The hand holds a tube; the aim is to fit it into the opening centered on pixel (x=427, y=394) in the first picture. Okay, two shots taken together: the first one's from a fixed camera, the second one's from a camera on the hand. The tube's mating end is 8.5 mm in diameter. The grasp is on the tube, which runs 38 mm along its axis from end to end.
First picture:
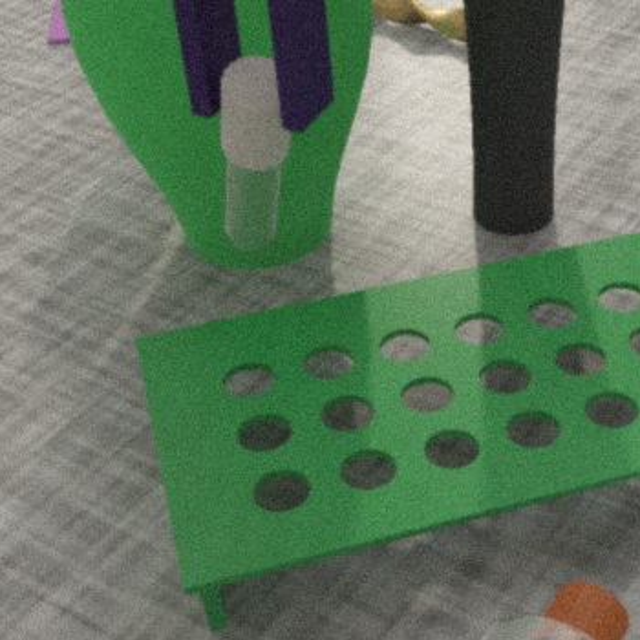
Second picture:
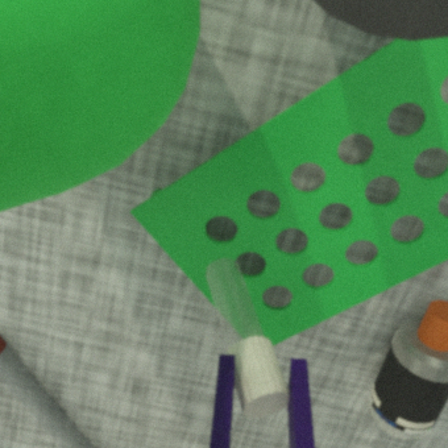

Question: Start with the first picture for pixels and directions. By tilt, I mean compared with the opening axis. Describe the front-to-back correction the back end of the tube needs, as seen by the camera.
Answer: Leaning away from the camera
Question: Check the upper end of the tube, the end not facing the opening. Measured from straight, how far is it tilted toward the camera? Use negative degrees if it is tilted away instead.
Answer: 23°
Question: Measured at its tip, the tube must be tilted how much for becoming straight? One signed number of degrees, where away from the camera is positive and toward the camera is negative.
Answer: -23°
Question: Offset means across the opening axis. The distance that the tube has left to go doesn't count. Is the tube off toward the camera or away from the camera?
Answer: away from the camera
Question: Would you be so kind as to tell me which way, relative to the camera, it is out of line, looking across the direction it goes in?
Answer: Away from the camera
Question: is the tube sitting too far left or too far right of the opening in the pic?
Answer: too far left
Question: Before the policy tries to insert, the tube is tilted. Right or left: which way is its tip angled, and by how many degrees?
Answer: Left, 9 degrees
